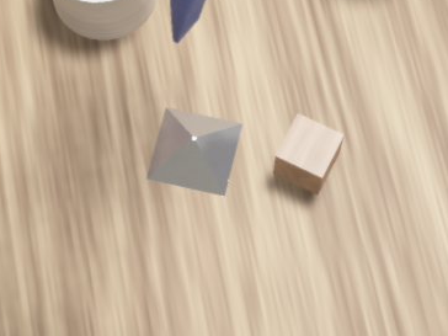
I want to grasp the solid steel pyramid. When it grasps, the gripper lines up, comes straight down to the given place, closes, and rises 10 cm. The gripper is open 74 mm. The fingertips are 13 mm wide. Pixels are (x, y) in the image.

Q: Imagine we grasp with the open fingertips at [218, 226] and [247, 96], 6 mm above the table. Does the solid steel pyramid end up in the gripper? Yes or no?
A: No
